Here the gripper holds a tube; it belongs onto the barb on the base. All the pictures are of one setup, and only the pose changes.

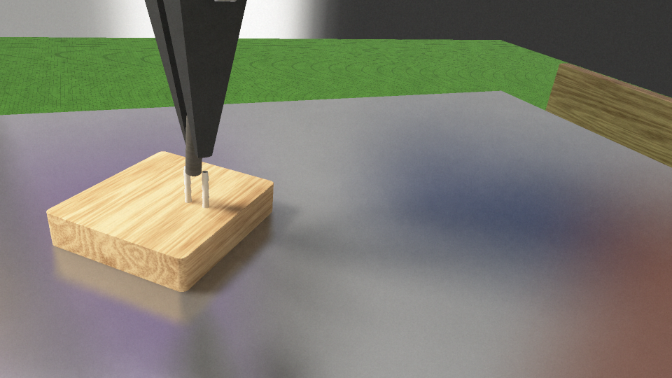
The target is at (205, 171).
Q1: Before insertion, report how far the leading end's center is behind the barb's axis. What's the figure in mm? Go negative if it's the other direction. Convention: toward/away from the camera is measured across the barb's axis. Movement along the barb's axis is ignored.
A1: -2
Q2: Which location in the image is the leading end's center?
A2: (193, 172)
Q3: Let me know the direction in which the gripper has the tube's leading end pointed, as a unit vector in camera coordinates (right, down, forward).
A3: [-0.18, 0.80, 0.57]

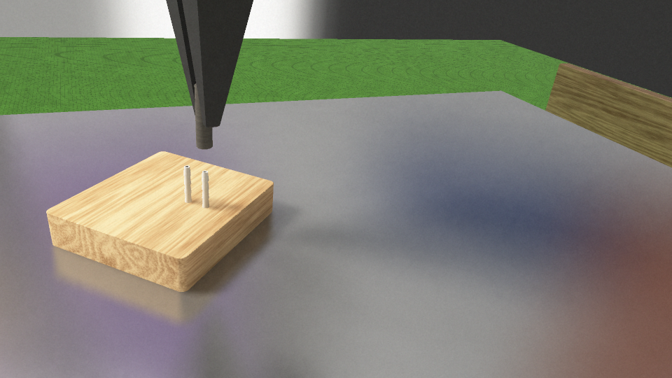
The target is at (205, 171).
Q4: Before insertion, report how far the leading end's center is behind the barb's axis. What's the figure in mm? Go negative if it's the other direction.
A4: 0
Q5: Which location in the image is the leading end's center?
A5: (204, 146)
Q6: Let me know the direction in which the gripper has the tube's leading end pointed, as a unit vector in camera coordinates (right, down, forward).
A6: [-0.10, 0.88, 0.46]

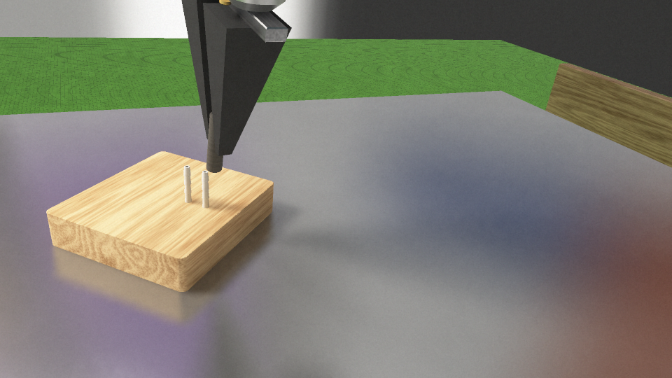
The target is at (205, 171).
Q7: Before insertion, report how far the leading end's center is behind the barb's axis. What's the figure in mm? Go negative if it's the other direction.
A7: -1
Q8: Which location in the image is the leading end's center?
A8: (214, 168)
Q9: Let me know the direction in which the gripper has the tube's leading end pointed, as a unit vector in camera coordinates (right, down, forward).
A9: [-0.21, 0.78, 0.59]

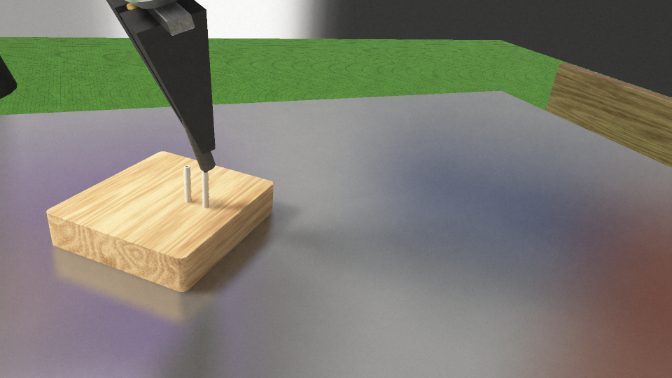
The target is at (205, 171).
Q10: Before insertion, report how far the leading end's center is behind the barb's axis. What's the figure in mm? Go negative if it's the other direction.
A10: +1
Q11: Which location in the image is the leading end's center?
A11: (207, 166)
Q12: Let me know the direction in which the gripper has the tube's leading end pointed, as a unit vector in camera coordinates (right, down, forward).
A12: [0.12, 0.74, 0.66]

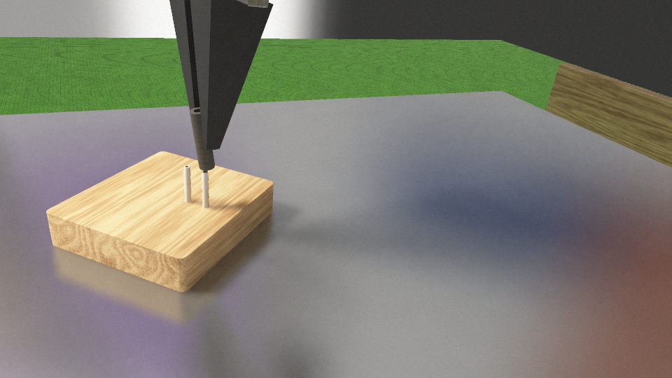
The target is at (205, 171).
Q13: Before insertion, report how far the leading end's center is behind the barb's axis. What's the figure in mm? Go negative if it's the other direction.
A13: +1
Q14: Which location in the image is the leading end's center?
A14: (207, 167)
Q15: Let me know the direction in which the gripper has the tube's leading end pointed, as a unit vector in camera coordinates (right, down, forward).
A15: [0.00, 0.84, 0.55]

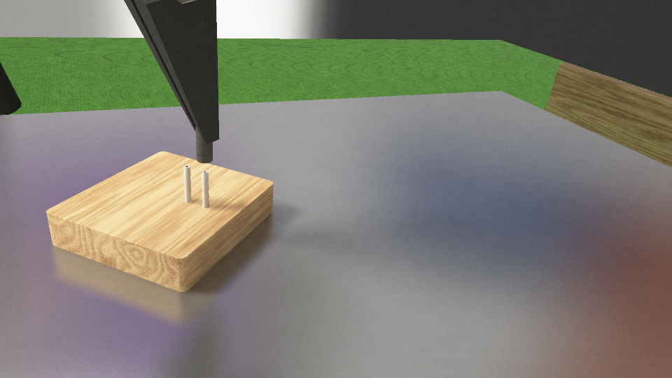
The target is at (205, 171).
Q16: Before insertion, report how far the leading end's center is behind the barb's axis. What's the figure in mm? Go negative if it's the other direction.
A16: -2
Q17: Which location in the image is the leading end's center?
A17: (204, 160)
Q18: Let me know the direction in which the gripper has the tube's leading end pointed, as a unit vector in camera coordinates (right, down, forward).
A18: [-0.11, 0.87, 0.48]

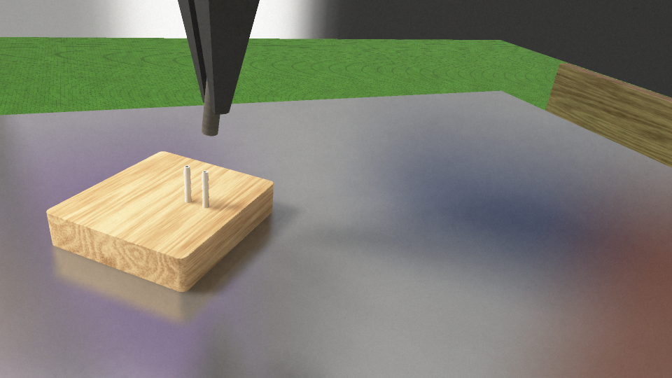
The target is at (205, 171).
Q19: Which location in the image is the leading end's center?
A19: (209, 132)
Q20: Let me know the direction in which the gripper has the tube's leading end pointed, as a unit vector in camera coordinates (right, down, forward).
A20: [-0.21, 0.86, 0.46]

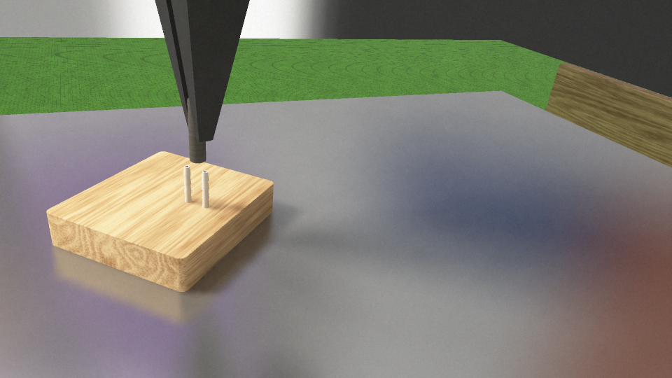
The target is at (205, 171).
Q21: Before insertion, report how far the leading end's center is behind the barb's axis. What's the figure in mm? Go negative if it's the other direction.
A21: -4
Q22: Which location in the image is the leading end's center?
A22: (197, 160)
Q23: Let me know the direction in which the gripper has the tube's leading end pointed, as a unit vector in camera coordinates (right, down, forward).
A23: [-0.10, 0.88, 0.46]
